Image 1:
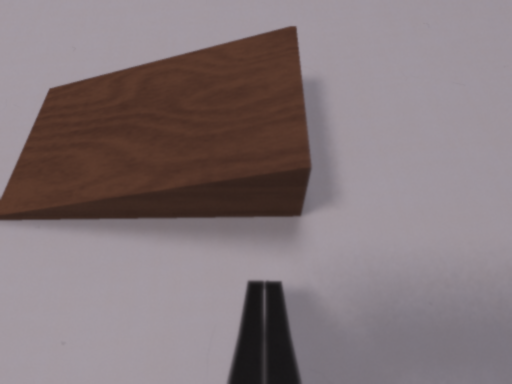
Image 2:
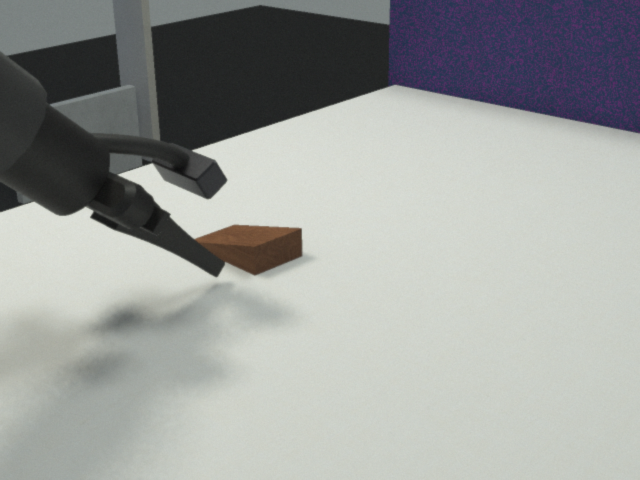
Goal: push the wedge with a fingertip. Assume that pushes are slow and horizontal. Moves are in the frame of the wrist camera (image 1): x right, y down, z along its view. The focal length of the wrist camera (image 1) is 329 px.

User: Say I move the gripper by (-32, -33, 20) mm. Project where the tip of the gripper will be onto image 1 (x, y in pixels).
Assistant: (153, 169)

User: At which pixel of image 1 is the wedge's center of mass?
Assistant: (192, 129)

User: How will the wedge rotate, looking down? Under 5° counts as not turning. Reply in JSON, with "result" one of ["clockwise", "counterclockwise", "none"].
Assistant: {"result": "clockwise"}

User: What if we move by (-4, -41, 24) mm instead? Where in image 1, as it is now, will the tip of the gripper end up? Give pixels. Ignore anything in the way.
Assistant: (248, 143)
